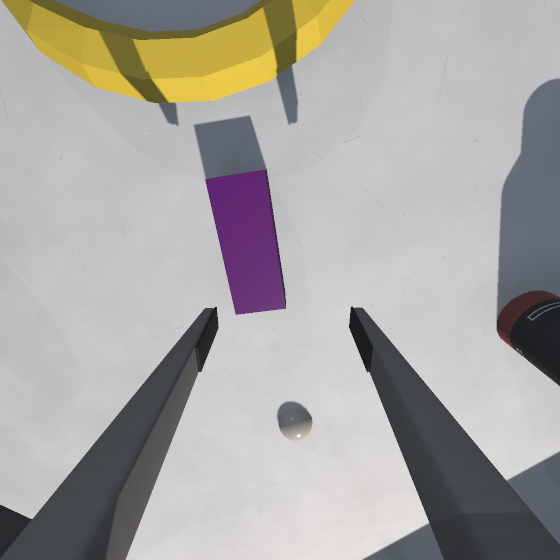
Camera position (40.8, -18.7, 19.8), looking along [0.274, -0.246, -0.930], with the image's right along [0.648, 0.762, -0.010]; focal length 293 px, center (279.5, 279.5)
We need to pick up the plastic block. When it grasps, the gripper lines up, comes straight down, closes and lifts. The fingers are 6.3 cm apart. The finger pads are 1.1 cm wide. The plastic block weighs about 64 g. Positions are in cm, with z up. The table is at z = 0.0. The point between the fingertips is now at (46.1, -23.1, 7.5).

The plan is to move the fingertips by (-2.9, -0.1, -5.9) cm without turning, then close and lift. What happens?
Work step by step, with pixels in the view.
Open fingertips: (203, 242) and (301, 242)
Their height above the table: 1.6 cm
Way in: clear.
The fingers overlap it by 0.8 cm from their tips.
Width at the pads: 3.5 cm
Once gripped, the pads press on it about 5° from head-on.
Weight: about 64 g
Center of mass: (250, 244), 0.2 cm horizontally from the middle of where it's gripped
The pads can hold that.
Answer: It's held firmly, and lifts cleanly.
